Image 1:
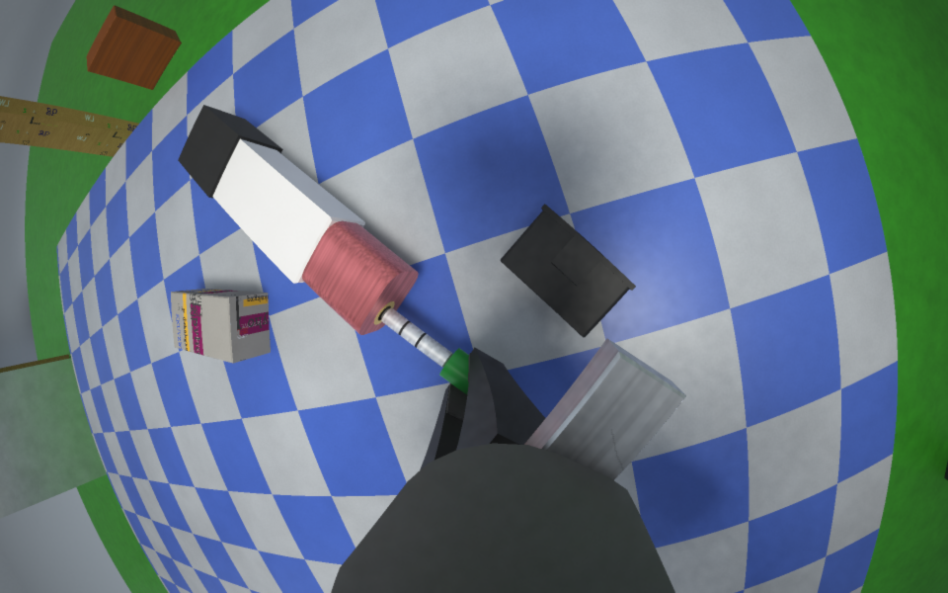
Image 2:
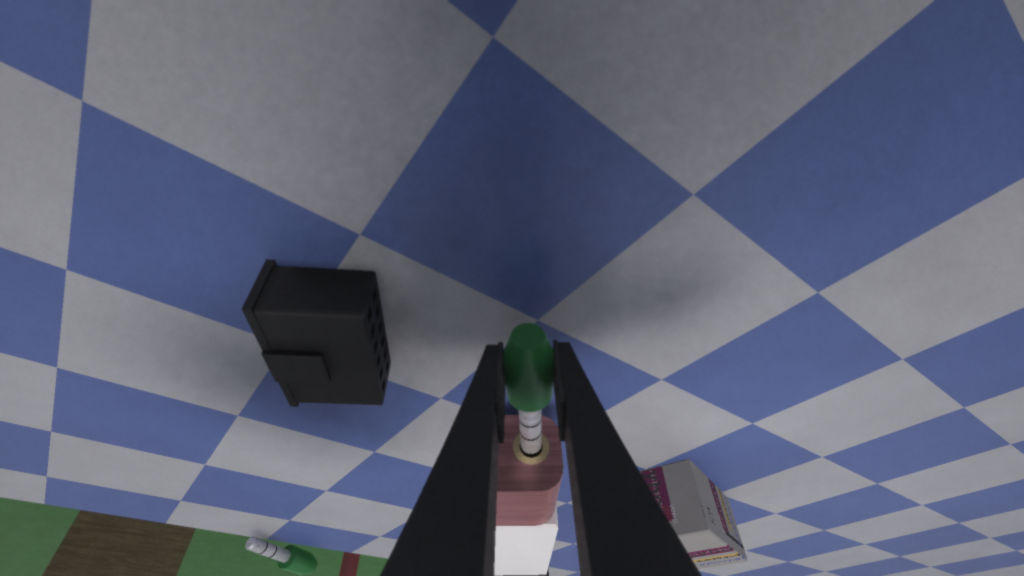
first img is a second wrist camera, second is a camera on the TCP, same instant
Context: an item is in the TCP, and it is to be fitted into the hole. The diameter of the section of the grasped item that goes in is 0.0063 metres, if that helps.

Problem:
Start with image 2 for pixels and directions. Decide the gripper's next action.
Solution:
Swing the item's rear end 3.1° right, pivoting on its tip. Then push it straight in.
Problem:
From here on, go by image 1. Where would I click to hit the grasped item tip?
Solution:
(385,313)
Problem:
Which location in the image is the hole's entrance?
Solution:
(384,313)
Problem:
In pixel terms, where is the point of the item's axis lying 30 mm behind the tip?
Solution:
(449,361)
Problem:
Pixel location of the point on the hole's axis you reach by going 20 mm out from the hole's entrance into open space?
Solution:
(424,347)
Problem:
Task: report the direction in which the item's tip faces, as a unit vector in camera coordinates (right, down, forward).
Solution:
[-0.81, -0.57, 0.14]
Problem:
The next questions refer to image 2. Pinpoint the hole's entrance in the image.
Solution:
(531,446)
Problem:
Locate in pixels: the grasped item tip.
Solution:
(531,445)
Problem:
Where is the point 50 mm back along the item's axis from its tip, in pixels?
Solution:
(528,344)
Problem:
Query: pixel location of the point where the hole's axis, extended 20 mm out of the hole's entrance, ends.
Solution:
(533,415)
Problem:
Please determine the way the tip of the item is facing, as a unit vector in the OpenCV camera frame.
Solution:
[0.04, 0.71, 0.71]
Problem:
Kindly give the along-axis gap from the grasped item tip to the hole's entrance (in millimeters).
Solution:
0.3 mm
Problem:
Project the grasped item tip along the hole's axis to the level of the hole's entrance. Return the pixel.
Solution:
(531,445)
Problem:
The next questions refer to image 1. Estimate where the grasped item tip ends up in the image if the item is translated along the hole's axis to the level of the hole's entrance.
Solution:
(384,313)
